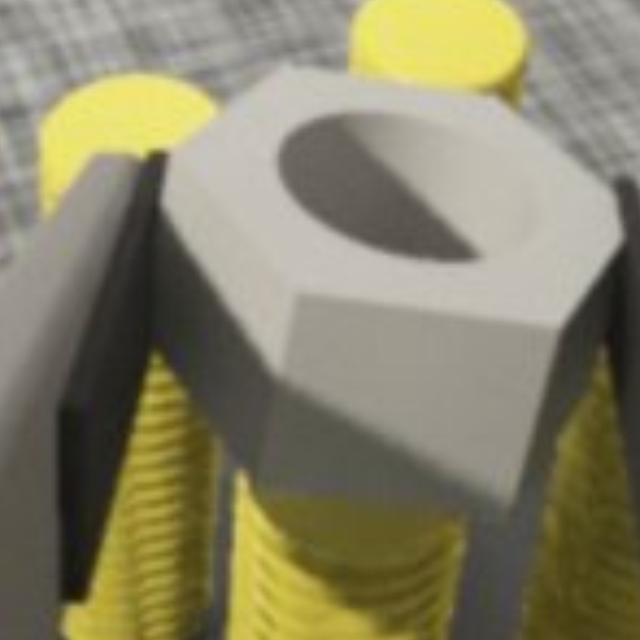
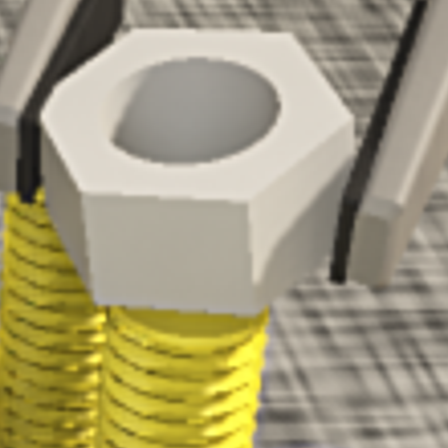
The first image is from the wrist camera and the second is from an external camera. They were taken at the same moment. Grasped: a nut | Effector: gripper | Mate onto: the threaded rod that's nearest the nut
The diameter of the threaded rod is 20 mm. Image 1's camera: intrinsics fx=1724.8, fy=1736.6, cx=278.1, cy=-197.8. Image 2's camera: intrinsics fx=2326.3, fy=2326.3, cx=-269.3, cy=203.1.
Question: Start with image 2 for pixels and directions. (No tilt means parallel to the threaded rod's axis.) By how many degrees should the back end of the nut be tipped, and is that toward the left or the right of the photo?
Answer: 9°, toward the right.
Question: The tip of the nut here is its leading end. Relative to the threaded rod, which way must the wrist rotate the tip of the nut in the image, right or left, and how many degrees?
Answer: Left, 9 degrees
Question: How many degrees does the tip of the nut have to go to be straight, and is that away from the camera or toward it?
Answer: 12°, toward the camera
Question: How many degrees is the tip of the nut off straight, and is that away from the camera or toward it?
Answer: 12°, away from the camera
